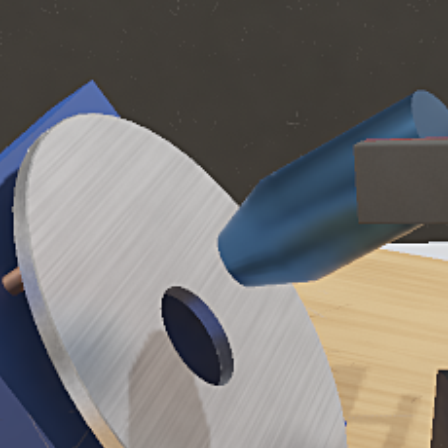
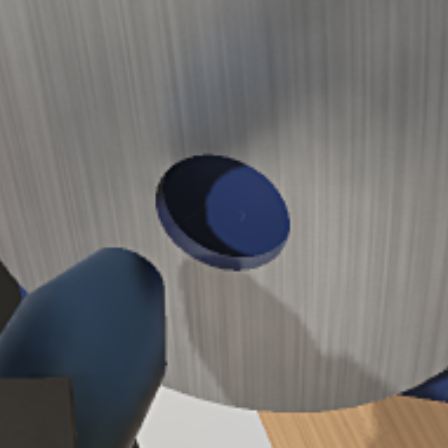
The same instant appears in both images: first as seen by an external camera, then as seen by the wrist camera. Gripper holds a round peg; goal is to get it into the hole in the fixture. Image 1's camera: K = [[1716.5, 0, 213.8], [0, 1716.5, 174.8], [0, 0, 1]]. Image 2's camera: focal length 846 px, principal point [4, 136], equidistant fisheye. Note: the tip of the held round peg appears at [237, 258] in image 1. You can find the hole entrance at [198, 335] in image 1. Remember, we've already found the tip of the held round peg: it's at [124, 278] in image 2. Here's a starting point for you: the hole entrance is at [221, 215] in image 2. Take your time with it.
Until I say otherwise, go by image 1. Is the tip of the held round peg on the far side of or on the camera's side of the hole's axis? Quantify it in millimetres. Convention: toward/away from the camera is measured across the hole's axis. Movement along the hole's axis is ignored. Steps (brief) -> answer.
Image 1: tip at [237, 258], hole at [198, 335]
Image 2: tip at [124, 278], hole at [221, 215]
Let g be the gap along the axis, d the offset away from image 1's camera, and s the offset downward in image 1
s ≈ -10.6 mm
In image 1 it looks 16.9 mm out along the axis: 0.88 g + 0.47 d + 0.01 s = 16.9
In image 2 it looks 17.4 mm out along the axis: 0.65 g - 0.74 d - 0.17 s = 17.4
Solving: g = 20.8 mm, d = -2.8 mm
=> 2.8 mm to the camera's side
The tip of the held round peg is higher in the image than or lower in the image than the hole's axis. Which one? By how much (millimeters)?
10.6 mm higher
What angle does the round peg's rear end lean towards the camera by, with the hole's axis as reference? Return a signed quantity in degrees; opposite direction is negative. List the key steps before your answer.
Tip at [237, 258]
30 mm back along its center line: [342, 201]
If it were straight, that would be at [340, 194]
The difference has a component of 2.2 px towards the camera
At about 1.65 px/mm, that's 2.2 / 1.65 = 1.3 mm
Its rear end leans asin(1.3 / 30) = 2° that way, so its tip points away from the camera
=> +2
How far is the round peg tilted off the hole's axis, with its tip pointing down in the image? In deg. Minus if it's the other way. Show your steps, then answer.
Tip at [237, 258]
30 mm back along its center line: [342, 201]
If it were straight, that would be at [340, 194]
The difference has a component of 6.2 px down in the image
At about 4.5 px/mm, that's 6.2 / 4.5 = 1.4 mm
Its rear end leans asin(1.4 / 30) = 3° that way, so its tip points up in the image
=> -3
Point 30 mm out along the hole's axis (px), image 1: [297, 276]
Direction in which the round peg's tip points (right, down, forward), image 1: [-0.77, 0.45, 0.46]
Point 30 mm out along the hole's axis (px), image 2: [163, 324]
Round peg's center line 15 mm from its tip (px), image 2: [91, 341]
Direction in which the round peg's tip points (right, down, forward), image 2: [0.45, -0.56, 0.70]
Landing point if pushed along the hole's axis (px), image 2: [166, 210]
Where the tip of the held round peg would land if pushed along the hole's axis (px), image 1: [169, 299]
